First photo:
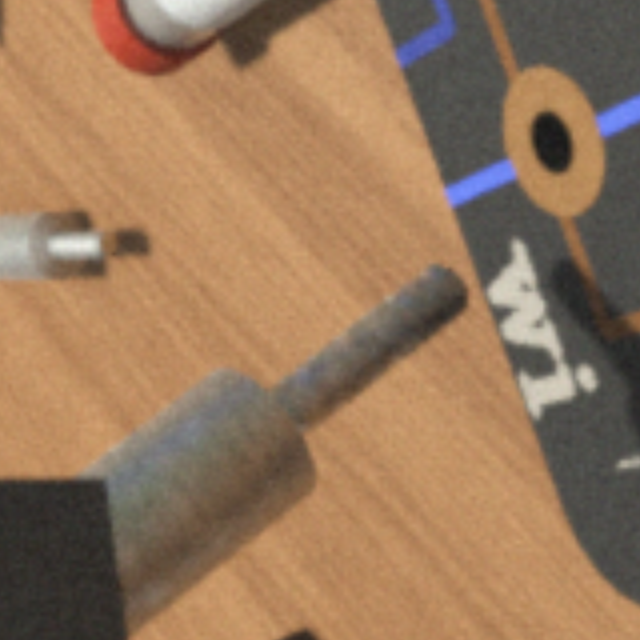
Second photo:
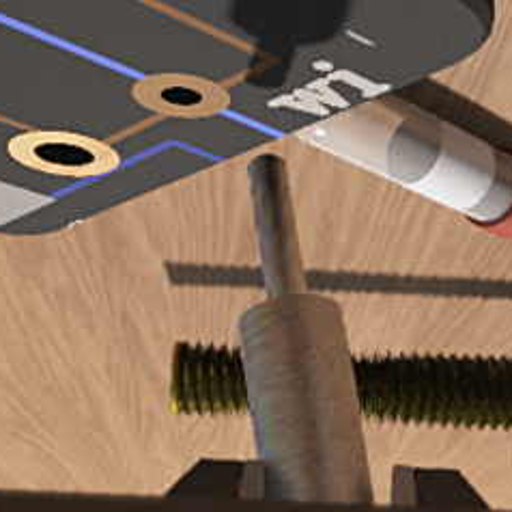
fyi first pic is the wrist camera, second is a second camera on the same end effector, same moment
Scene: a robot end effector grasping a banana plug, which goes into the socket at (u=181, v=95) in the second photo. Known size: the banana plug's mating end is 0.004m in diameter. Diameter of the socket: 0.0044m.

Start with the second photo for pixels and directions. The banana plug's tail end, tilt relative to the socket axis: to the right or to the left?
Right
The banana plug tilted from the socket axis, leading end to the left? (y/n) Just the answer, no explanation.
Yes
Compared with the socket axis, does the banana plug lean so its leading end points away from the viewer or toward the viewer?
Away
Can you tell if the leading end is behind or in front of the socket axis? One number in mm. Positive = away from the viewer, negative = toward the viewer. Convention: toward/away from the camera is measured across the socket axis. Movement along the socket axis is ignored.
-1.1
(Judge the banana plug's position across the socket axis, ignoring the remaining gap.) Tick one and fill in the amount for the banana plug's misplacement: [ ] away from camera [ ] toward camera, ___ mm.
Toward camera, 1.1 mm
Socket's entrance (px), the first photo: [552, 142]
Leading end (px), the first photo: [452, 284]
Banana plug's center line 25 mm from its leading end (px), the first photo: [183, 494]
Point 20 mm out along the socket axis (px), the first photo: [302, 232]
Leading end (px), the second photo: [266, 161]
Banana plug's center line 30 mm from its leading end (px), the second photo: [308, 432]
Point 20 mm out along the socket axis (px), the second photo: [169, 281]
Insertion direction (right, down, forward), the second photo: [0.04, -0.98, 0.17]
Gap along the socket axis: 6.8 mm
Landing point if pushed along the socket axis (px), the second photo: [269, 98]
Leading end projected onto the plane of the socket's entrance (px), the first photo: [530, 254]
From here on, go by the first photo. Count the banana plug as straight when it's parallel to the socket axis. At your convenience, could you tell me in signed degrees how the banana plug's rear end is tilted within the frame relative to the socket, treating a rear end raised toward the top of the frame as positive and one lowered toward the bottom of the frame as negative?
-15°
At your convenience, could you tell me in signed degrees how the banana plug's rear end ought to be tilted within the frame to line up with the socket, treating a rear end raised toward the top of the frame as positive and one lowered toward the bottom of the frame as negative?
+15°
